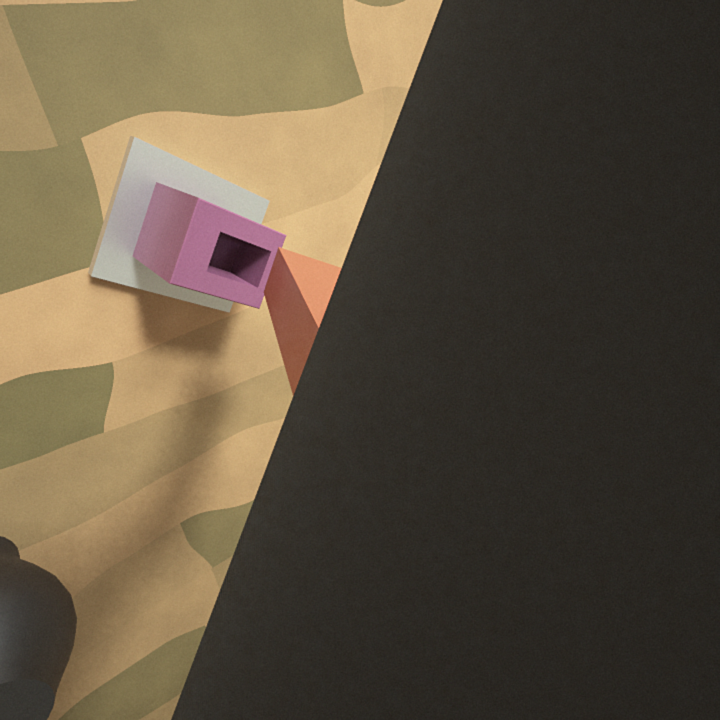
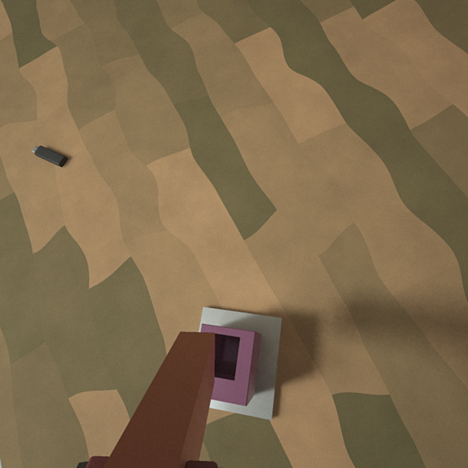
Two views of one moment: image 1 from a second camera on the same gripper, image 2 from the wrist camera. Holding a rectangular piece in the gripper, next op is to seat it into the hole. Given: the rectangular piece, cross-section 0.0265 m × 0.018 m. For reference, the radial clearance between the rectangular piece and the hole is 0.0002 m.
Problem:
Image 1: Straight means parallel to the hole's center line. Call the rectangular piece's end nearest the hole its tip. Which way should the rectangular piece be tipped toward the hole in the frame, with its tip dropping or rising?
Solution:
dropping

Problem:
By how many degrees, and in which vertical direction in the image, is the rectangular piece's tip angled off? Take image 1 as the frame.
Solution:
11° up

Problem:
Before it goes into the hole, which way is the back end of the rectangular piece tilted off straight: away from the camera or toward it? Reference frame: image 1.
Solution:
The back end is tilted 21° toward the camera.

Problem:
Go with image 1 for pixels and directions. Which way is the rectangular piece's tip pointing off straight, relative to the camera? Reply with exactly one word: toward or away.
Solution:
away

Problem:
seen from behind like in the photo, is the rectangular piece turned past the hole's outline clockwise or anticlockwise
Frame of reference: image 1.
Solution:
anticlockwise

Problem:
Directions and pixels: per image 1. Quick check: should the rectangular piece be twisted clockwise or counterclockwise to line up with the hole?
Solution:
clockwise

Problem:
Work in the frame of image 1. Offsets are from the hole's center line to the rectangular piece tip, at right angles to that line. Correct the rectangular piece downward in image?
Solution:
Yes

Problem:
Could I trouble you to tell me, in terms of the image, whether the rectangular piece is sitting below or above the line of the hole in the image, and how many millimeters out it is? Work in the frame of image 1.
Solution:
Above, 4.7 mm
